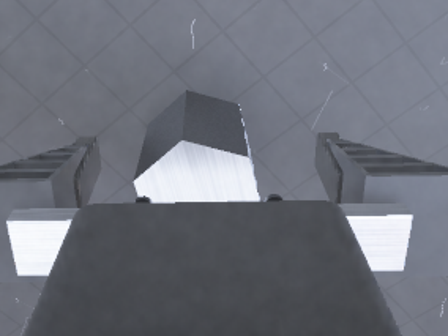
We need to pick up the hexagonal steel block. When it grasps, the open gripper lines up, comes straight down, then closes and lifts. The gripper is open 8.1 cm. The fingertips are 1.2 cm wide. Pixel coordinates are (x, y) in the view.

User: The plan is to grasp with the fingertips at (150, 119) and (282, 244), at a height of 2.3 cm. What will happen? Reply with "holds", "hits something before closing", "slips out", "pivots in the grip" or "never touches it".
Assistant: holds
